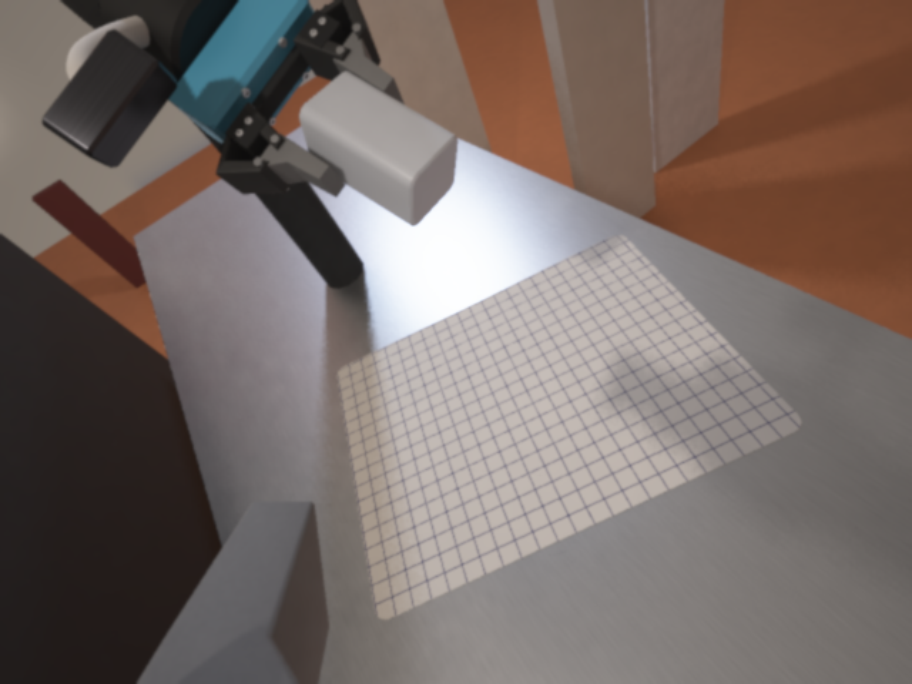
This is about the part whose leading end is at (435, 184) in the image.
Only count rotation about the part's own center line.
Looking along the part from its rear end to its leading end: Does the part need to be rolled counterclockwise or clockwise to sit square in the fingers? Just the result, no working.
clockwise
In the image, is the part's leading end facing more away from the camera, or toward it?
toward
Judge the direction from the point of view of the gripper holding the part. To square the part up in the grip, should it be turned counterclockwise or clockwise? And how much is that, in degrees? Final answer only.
clockwise, 19 degrees
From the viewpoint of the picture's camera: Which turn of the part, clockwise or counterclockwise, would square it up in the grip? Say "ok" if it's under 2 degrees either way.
counterclockwise
